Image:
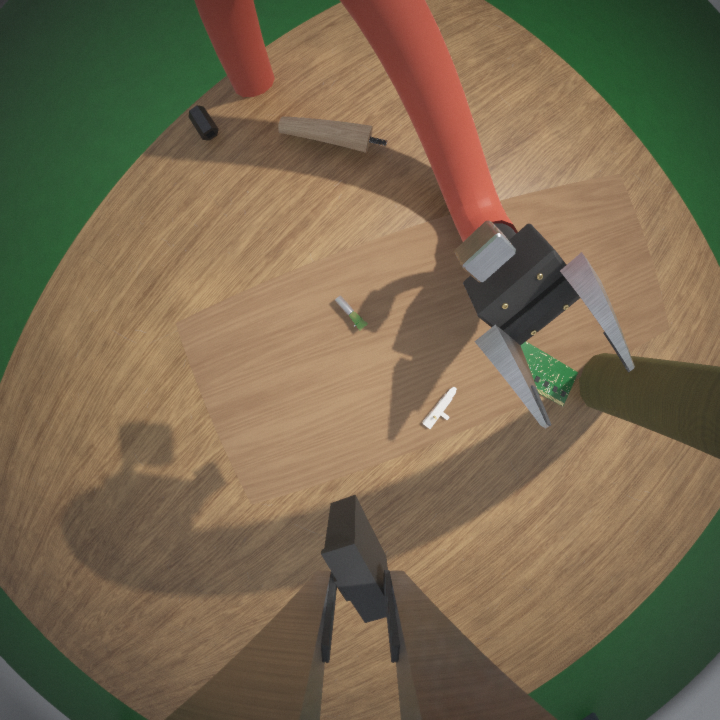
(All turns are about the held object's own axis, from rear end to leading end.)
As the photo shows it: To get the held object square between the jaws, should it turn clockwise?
Yes
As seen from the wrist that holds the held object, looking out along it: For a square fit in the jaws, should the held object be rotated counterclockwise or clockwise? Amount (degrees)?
Clockwise, 23°
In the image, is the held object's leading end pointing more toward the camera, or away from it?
Away
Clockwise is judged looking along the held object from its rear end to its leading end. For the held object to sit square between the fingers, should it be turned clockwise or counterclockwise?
Clockwise
